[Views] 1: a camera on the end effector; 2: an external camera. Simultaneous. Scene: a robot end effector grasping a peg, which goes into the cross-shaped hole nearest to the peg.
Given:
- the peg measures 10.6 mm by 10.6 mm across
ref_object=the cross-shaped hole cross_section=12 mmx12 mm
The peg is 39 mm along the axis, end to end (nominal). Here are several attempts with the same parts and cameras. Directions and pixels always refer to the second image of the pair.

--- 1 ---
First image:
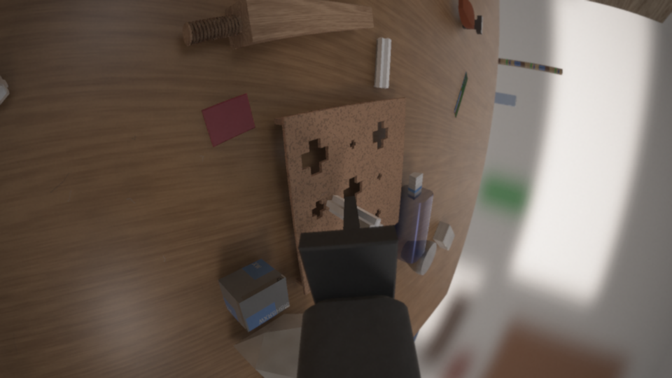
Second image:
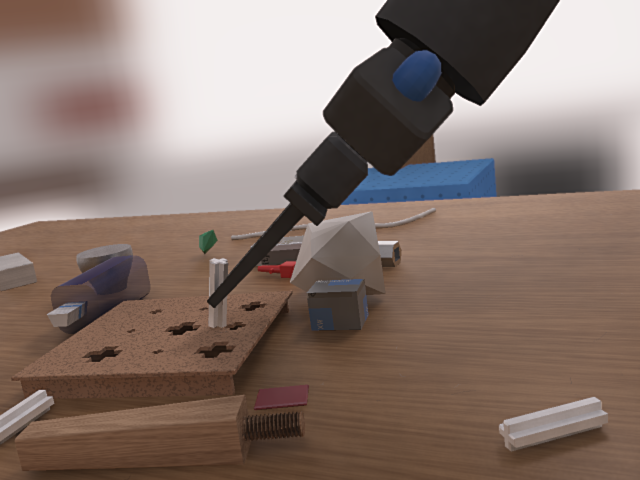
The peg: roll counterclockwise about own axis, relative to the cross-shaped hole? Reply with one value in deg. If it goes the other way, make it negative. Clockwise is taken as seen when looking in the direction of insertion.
-21.8

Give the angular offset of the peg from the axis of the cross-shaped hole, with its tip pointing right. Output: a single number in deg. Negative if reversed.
-10.3

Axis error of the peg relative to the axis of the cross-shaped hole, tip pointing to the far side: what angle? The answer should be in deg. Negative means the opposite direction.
4.9

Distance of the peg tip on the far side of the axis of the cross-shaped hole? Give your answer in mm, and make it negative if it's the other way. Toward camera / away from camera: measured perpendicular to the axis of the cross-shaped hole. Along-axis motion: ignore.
4

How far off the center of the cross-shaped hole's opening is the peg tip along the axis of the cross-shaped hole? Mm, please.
1 mm

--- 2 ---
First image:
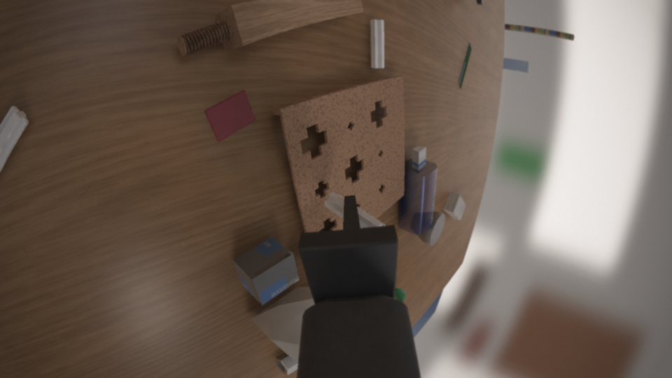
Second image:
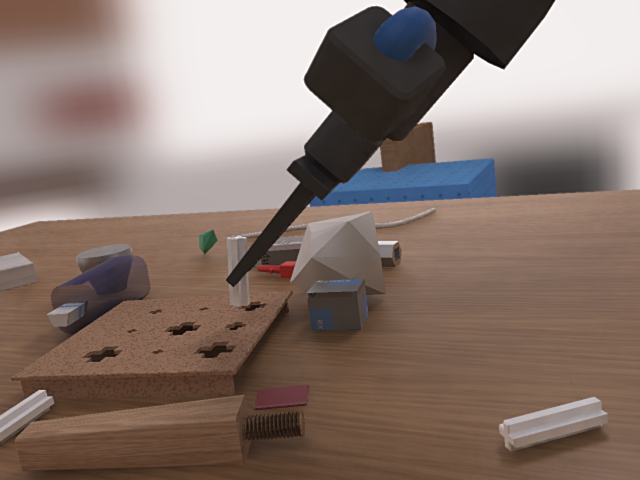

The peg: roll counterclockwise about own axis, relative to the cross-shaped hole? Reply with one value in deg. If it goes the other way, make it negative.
0.0

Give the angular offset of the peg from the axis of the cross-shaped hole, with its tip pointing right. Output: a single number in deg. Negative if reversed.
-6.4

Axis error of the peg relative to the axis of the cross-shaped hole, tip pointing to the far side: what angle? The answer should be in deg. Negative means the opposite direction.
-6.3

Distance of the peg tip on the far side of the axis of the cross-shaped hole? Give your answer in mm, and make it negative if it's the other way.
0

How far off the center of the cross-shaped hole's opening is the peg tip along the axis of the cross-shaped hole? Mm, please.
11 mm

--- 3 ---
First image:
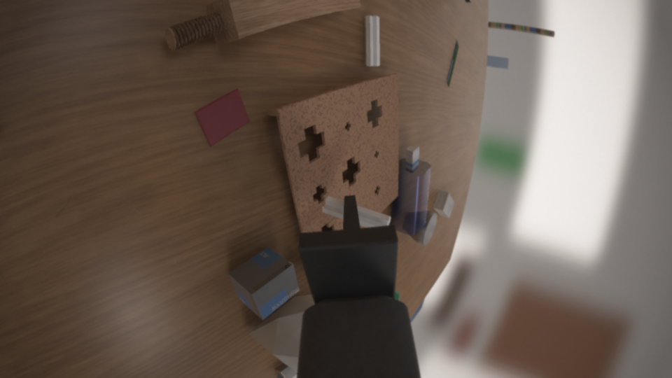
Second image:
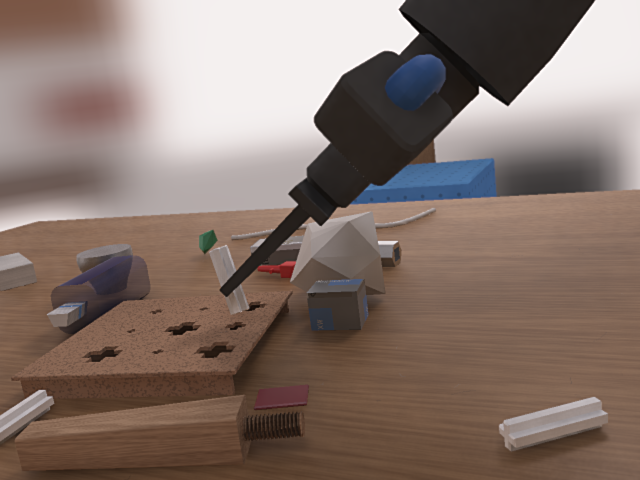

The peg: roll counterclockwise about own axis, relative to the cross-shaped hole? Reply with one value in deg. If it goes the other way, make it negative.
4.1

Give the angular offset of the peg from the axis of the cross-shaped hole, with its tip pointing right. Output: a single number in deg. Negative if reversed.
10.0

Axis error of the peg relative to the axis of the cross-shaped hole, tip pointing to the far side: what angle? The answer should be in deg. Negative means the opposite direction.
-16.2

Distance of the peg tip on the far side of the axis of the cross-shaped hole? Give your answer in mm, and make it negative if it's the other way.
2

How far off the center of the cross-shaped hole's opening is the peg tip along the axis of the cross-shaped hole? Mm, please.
7 mm

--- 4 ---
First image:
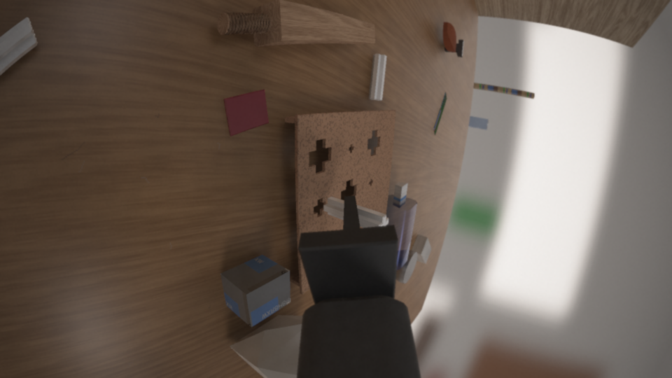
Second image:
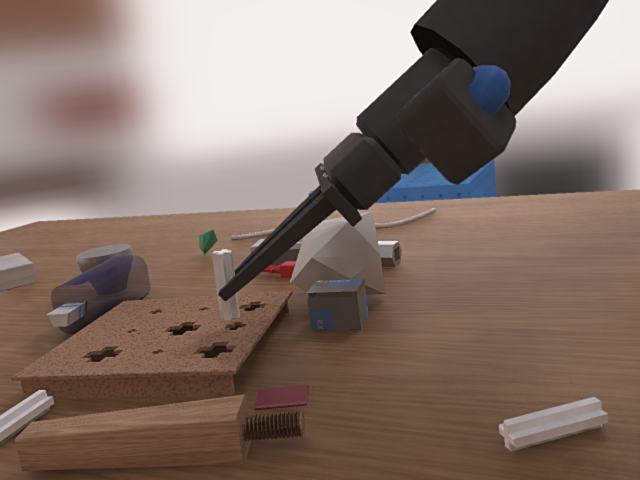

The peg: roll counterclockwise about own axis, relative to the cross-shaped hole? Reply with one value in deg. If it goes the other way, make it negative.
0.6

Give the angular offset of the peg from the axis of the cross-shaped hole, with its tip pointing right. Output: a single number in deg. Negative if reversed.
-2.0

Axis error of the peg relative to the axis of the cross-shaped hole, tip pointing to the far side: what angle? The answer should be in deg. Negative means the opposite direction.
0.8

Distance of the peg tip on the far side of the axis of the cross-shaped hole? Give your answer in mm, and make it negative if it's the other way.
-3

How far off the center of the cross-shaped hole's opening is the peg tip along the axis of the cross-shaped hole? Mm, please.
6 mm
